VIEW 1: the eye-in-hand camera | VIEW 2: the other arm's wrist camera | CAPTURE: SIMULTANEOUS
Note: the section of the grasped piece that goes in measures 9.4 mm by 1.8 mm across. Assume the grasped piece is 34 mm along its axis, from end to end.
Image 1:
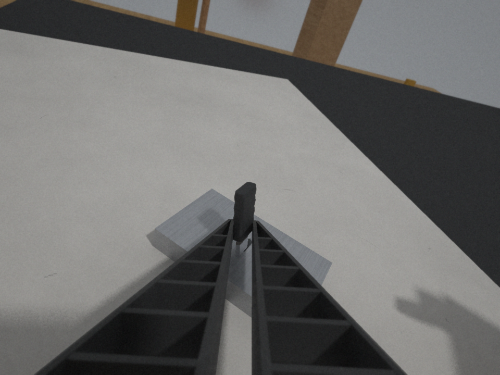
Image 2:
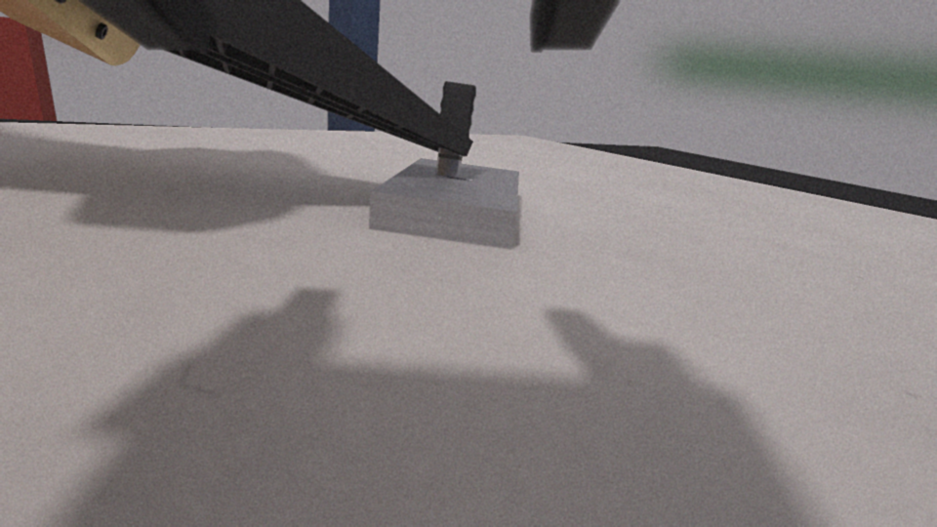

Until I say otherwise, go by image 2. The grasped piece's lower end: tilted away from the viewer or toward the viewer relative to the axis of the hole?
Toward

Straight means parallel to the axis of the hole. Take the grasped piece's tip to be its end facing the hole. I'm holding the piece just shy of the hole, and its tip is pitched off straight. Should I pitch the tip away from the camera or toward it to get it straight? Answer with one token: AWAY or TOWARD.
AWAY

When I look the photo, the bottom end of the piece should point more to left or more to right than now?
right

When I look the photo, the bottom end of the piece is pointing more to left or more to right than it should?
left
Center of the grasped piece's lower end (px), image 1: (241, 250)
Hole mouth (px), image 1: (245, 244)
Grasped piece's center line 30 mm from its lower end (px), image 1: (245, 195)
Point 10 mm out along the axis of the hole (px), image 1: (251, 230)
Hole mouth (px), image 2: (459, 178)
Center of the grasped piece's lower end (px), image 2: (446, 176)
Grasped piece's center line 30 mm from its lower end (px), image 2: (458, 95)
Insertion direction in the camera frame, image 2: [-0.11, 0.93, 0.35]
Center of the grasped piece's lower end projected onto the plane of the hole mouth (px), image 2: (446, 177)
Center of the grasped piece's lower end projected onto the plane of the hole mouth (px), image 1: (241, 251)

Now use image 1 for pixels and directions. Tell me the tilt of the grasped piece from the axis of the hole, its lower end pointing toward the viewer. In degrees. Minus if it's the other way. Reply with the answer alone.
5

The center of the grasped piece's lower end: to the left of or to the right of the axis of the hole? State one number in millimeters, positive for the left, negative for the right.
0.8
